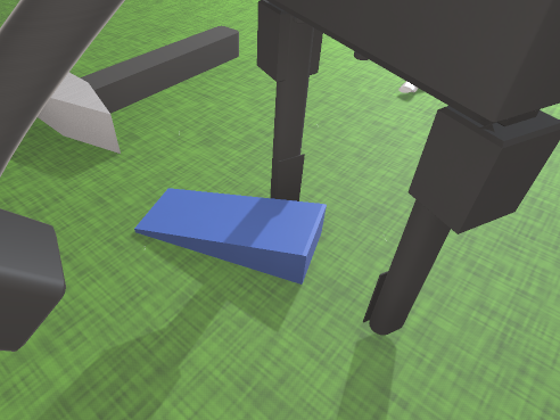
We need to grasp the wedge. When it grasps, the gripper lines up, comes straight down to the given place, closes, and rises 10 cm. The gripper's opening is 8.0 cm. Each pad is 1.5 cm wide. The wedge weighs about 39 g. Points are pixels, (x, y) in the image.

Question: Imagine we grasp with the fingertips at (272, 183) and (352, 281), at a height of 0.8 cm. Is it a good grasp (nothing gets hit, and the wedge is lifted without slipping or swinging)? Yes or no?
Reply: No
